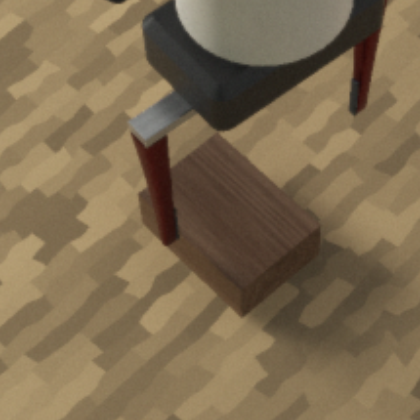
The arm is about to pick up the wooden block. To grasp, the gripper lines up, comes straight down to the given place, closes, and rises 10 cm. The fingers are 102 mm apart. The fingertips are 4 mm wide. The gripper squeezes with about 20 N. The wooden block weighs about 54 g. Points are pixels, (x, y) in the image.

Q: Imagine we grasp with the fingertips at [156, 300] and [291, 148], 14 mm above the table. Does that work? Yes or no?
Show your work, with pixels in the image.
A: Way in: clear.
The fingers overlap it by 13 mm from their tips.
Width at the pads: 49 mm
Once gripped, the pads press on it about 10° from head-on.
Weight: about 54 g
Center of mass: [229, 224], 2 mm horizontally from the middle of where it's gripped
The pads can hold that.
Answer: Yes
